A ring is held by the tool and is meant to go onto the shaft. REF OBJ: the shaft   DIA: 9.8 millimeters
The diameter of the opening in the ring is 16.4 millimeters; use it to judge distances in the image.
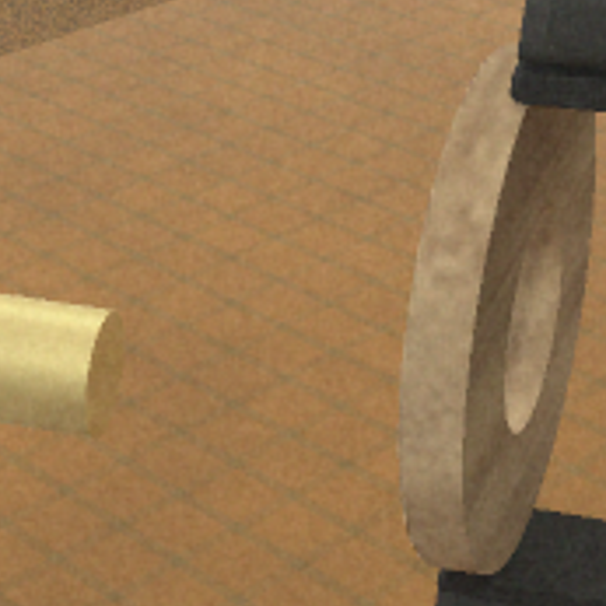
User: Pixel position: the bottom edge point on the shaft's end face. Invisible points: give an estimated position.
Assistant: (96, 438)
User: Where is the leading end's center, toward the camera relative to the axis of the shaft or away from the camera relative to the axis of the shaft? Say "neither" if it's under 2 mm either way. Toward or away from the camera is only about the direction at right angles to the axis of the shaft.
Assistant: away
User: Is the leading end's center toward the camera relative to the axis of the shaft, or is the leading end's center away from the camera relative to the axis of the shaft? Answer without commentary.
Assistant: away
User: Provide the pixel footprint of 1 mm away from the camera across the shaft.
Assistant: 3.5
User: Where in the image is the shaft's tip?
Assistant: (105, 375)
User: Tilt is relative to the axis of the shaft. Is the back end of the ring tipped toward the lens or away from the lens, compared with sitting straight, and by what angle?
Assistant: Toward the lens, 10°
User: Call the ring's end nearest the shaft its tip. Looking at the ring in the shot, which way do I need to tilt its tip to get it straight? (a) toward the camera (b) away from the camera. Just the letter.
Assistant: a
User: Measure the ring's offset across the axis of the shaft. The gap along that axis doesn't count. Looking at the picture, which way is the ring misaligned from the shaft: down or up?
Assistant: Up
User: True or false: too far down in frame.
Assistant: False
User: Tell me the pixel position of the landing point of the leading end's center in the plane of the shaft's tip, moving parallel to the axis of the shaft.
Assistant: (137, 268)
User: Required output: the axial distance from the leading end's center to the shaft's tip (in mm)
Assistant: 26.4
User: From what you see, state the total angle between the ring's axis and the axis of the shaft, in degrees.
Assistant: 10
